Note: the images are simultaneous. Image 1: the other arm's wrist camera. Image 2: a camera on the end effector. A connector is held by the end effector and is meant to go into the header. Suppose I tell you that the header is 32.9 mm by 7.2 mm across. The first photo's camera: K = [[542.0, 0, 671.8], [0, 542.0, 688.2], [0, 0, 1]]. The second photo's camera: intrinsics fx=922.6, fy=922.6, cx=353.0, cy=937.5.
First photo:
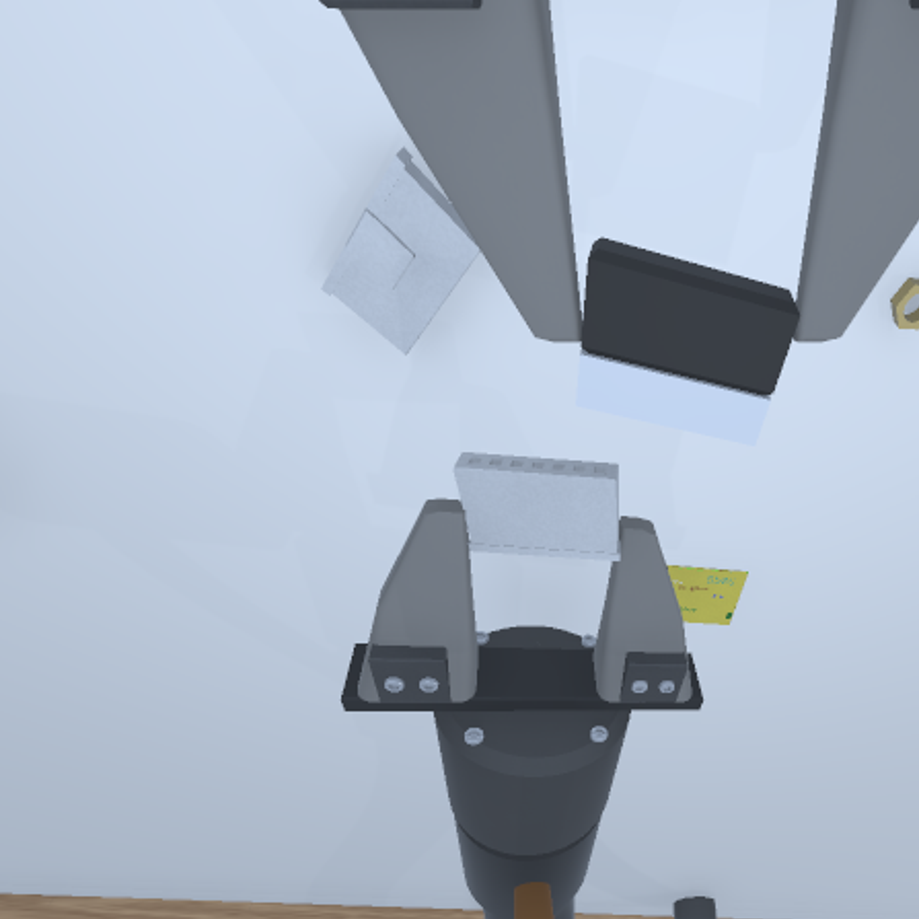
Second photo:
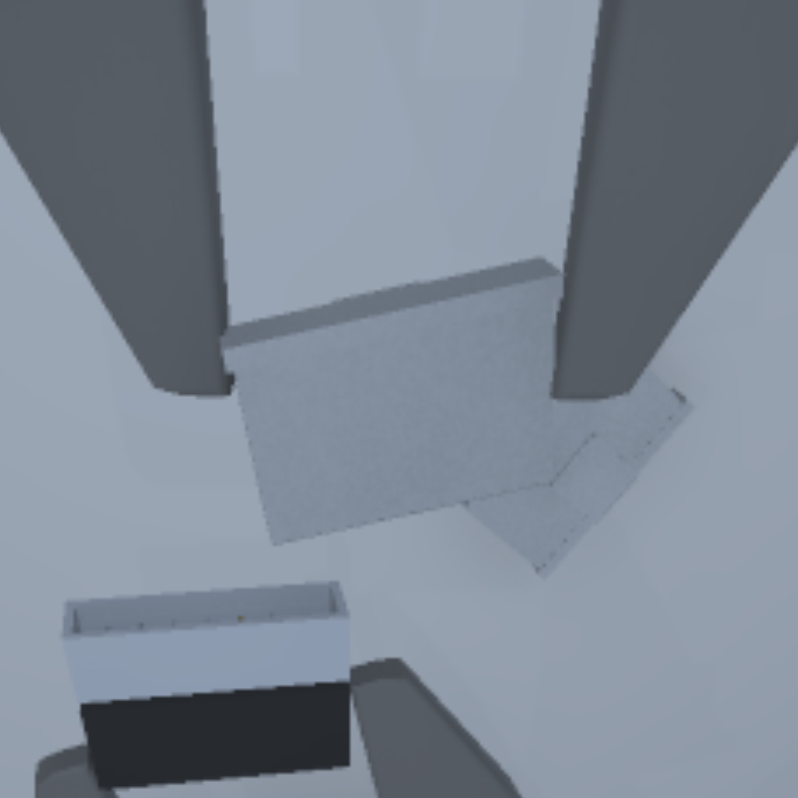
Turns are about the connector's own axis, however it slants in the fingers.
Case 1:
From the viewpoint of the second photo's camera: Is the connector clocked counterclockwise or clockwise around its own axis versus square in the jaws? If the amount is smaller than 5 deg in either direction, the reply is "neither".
counterclockwise
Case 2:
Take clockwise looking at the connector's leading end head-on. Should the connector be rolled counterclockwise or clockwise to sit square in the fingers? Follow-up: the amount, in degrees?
11 deg counterclockwise
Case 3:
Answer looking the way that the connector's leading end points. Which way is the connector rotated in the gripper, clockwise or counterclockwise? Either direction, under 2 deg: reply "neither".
counterclockwise
